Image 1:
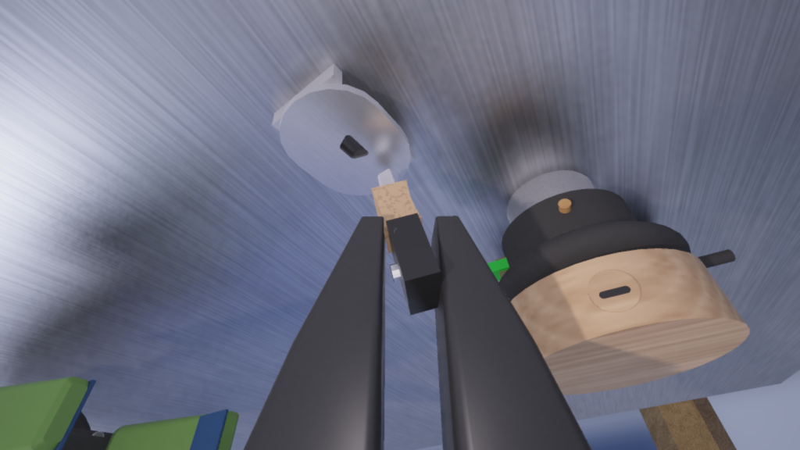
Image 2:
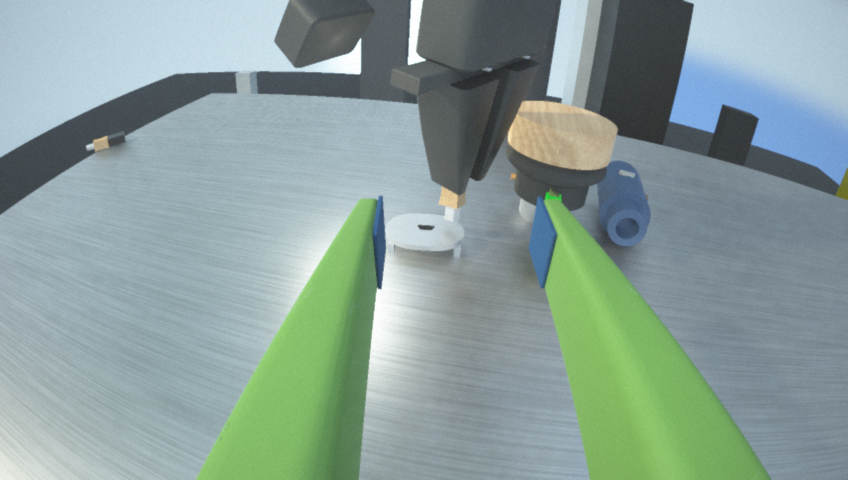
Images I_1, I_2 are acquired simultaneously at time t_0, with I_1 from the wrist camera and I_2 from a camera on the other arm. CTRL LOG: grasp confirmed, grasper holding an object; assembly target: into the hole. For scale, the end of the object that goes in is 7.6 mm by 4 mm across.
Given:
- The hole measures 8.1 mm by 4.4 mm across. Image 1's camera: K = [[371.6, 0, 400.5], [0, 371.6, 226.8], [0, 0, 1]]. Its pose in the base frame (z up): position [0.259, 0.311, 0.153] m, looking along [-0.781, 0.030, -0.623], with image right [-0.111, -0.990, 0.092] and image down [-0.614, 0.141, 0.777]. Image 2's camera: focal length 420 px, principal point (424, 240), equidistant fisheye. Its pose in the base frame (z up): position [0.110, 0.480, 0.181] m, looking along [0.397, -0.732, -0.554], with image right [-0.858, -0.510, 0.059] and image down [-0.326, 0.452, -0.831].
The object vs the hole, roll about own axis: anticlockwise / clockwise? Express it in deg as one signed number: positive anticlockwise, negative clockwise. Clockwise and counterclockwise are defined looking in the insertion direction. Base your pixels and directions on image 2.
-31
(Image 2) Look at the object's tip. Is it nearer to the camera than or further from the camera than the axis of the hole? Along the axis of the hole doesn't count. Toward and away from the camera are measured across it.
Further
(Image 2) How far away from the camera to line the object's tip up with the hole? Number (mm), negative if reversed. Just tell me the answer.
-2.6
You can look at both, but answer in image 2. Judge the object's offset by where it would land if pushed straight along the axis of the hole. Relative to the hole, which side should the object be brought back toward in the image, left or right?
Left
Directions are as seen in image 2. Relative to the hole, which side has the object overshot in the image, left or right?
Right
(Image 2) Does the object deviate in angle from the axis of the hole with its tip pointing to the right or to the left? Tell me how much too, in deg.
0 deg
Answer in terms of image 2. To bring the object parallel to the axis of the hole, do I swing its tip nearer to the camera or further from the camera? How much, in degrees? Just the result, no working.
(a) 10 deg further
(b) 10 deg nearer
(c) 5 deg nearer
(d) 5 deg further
a
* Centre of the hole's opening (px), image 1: (352, 148)
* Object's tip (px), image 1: (385, 179)
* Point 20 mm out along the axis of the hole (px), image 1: (353, 201)
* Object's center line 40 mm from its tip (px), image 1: (424, 292)
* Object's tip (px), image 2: (450, 219)
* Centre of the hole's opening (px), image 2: (426, 227)
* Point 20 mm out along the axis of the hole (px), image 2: (428, 191)
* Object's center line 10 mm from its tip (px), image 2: (452, 200)
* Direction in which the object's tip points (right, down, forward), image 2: [-0.08, 0.91, 0.40]
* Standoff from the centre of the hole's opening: 4.3 mm
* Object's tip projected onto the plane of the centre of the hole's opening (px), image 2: (449, 227)
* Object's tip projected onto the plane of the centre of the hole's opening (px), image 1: (384, 169)
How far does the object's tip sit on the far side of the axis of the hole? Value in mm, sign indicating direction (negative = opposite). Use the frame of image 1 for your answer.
8.2
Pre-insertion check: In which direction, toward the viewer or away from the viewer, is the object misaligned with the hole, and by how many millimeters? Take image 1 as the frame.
Away from the viewer, 8.2 mm
